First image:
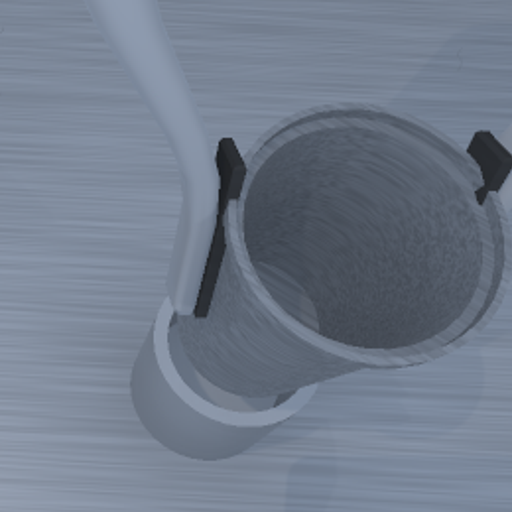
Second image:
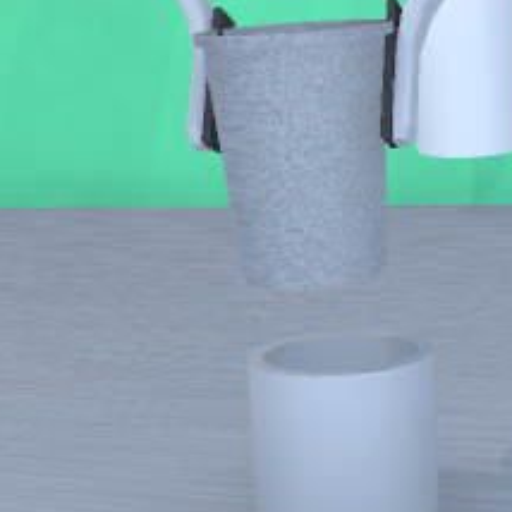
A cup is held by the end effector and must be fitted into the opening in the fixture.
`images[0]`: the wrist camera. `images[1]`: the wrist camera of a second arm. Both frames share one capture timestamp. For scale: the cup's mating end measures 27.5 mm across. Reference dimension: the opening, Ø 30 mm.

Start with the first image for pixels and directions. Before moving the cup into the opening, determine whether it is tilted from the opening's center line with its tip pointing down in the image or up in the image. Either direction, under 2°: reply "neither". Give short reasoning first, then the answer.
Tip at (249, 325)
30 mm back along its center line: (317, 269)
If it were straight, that would be at (312, 247)
The difference has a component of 22.3 px down in the image
At about 6.03 px/mm, that's 22.3 / 6.03 = 3.7 mm
Its tail end leans asin(3.7 / 30) = 7° that way, so its tip points up in the image
=> Up
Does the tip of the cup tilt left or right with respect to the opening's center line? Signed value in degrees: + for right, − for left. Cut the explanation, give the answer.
0
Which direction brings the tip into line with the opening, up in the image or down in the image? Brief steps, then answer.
Tip at (249, 325), opening at (238, 344)
Gap along the axis ≈ 16.8 mm
Pushed straight in, it lands at (224, 356)
Its miss has a component of 13.1 px down in the image
Scale that way ≈ 4.47 px/mm
Offset = 13.1 / 4.47 = 2.9 mm
=> Up
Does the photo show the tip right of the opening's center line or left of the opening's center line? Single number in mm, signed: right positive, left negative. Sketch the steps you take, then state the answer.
Tip at (249, 325), opening at (238, 344)
Gap along the axis ≈ 16.8 mm
Pushed straight in, it lands at (224, 356)
Its miss has a component of 15.3 px left
Scale that way ≈ 4.72 px/mm
Offset = 15.3 / 4.72 = 3.2 mm
=> -3.2
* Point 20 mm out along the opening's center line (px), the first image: (270, 304)
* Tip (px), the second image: (315, 268)
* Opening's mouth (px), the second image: (341, 351)
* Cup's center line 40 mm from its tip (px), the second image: (296, 59)
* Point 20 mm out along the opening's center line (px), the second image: (336, 250)
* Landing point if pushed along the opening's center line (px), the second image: (320, 354)
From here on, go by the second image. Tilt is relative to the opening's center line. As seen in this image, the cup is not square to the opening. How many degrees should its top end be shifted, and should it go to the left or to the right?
2 degrees, to the right
